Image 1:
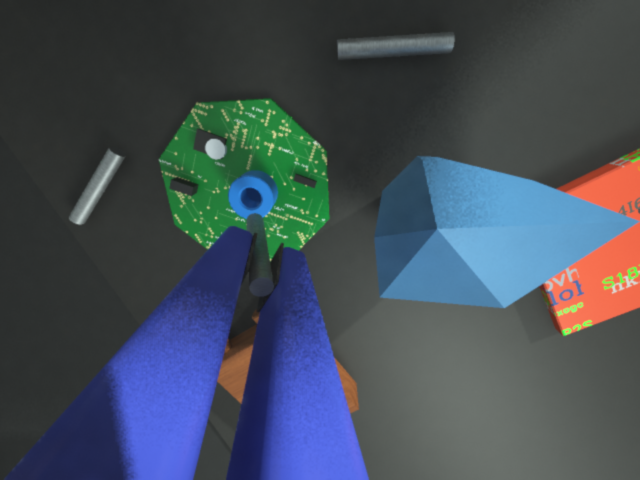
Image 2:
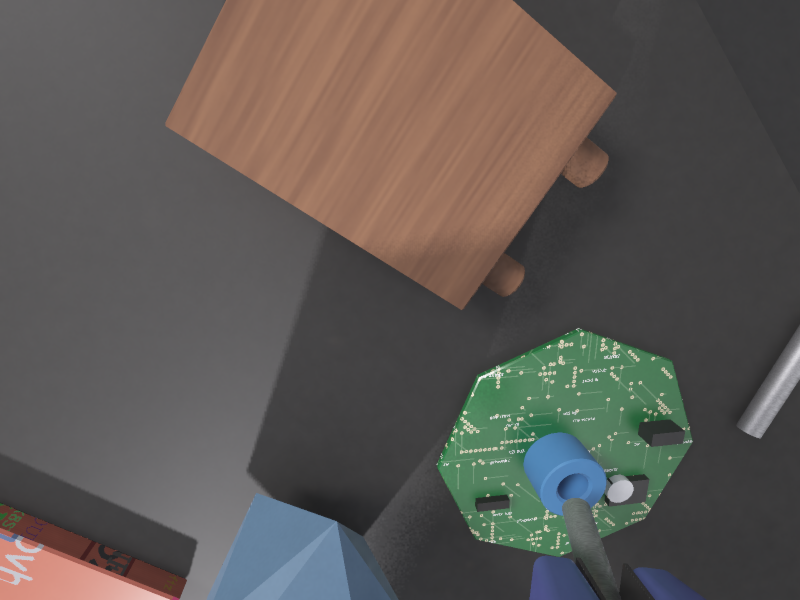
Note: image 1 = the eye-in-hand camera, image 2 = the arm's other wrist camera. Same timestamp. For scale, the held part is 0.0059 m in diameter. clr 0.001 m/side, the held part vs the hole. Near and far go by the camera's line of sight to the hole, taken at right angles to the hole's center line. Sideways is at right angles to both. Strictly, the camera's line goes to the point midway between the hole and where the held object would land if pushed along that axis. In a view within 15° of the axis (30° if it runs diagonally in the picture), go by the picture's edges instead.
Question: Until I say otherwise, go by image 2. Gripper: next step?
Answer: Swing the held part's back end 13° right and 10° to the far side, pivoting on its leading end. Shift the held part 2.2 mm right and 6.0 mm to the far side. Then guide it straight in.

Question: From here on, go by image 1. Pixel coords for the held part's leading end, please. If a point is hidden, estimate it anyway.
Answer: x=254, y=220

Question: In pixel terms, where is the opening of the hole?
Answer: x=250, y=198

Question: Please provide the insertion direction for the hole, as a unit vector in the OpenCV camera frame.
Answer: [0.03, -0.39, 0.92]

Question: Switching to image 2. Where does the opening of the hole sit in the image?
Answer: x=574, y=489

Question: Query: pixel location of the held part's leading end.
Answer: x=576, y=509

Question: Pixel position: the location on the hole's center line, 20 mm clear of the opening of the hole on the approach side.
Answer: x=625, y=562

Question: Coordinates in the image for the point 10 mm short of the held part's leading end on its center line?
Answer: x=587, y=547

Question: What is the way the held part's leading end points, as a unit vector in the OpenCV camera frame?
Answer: [0.18, -0.27, 0.95]

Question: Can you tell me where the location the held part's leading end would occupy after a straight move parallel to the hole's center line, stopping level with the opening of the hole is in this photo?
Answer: x=555, y=478

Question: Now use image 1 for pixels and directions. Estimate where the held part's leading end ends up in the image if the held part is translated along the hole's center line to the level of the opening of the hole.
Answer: x=260, y=212

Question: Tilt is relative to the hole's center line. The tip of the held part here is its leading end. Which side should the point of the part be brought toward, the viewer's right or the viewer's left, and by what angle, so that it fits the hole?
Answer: The viewer's right, 15°

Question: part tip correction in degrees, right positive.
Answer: 15

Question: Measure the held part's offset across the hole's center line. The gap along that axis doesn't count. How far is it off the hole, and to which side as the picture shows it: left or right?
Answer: 3.4 mm to the right

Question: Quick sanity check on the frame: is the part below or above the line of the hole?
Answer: Below
